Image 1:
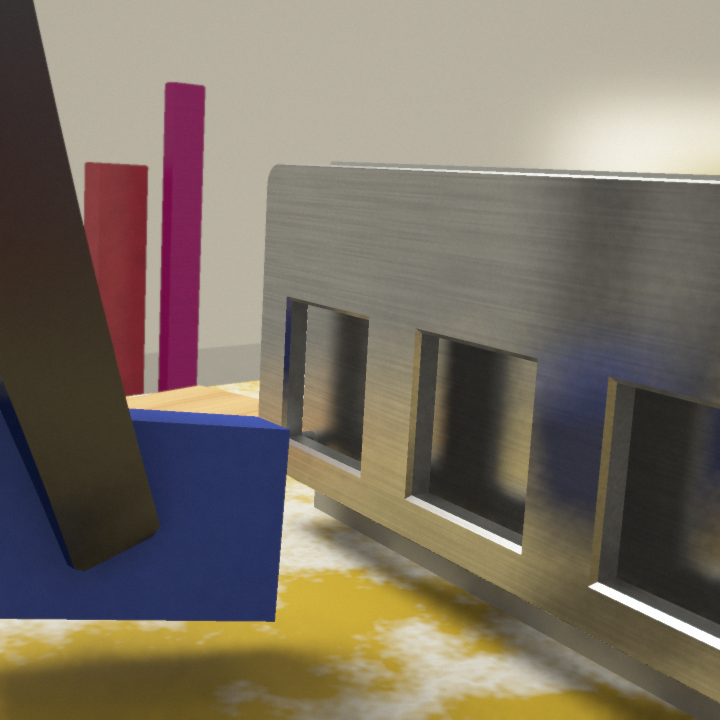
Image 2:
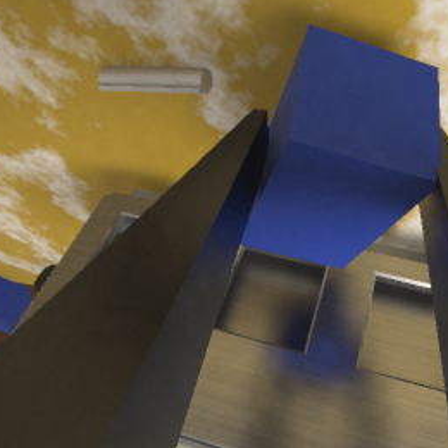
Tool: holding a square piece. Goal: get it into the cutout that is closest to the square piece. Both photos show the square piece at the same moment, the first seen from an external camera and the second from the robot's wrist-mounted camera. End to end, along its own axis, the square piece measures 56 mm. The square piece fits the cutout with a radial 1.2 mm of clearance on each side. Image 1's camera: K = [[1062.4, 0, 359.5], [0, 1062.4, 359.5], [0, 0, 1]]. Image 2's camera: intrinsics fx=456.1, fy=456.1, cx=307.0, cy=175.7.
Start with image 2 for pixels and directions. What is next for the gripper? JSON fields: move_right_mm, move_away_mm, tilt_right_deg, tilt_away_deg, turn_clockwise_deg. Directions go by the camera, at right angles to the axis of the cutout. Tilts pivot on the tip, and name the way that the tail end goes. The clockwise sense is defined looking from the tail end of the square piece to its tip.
{"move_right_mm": -11.8, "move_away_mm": -8.9, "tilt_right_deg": -16, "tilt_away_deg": 11, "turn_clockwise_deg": 9}
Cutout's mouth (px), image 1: [465, 434]
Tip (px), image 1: [265, 510]
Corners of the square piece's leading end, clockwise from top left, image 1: [256, 416], [290, 429], [275, 621], [243, 579]
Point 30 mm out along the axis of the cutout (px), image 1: [335, 449]
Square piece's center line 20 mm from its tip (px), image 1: [154, 506]
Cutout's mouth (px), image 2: [270, 292]
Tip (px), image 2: [298, 208]
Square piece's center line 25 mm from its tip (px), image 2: [324, 170]
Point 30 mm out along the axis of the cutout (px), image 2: [265, 252]
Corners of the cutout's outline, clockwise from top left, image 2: [242, 242], [327, 262], [304, 351], [208, 325]
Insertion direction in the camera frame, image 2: [0.00, 0.62, 0.78]
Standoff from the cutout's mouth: 40 mm
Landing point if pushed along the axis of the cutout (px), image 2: [300, 267]
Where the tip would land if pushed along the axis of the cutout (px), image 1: [436, 486]
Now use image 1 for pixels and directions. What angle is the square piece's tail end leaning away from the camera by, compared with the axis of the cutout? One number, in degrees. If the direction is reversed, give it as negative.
17
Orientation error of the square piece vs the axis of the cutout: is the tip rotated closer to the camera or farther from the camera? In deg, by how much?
17° closer
